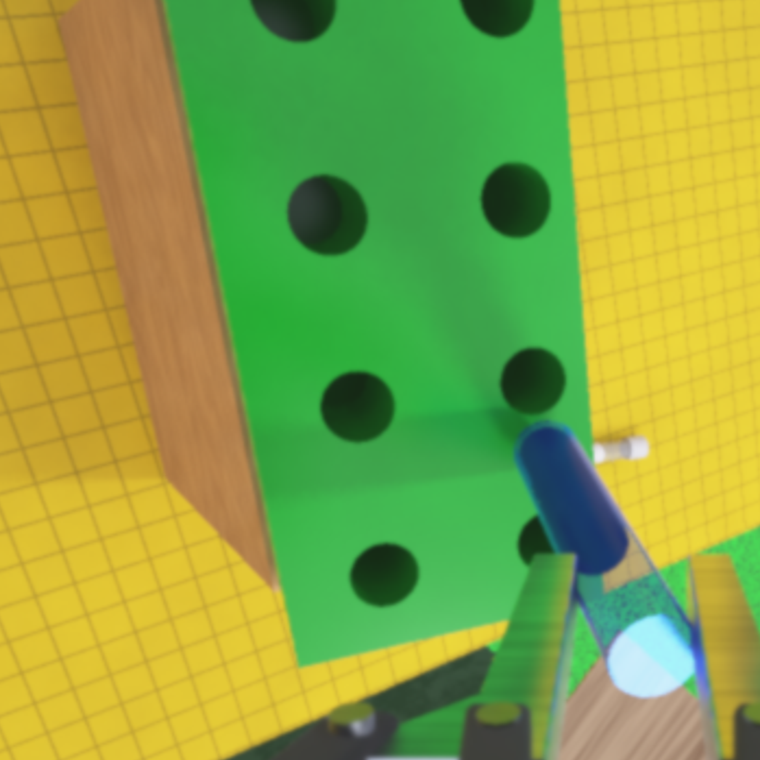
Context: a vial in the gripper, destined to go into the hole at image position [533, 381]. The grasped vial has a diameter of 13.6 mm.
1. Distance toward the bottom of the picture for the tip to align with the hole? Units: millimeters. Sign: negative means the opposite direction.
-12.8

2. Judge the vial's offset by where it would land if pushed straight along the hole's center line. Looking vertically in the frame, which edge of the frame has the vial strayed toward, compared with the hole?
The bottom edge

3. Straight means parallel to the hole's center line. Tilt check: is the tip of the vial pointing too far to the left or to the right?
right

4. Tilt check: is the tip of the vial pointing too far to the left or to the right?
right

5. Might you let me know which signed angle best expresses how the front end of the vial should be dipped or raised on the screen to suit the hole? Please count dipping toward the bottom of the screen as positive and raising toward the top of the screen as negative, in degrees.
+7.5°

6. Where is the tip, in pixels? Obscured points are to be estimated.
(545, 449)

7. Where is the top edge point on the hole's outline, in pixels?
(532, 347)

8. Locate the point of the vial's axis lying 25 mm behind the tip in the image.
(572, 501)

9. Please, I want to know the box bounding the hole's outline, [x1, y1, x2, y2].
[500, 347, 566, 415]

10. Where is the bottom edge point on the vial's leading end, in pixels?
(545, 476)

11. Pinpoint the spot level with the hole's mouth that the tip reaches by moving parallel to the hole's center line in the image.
(533, 441)

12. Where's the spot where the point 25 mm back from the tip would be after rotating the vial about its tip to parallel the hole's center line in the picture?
(587, 482)
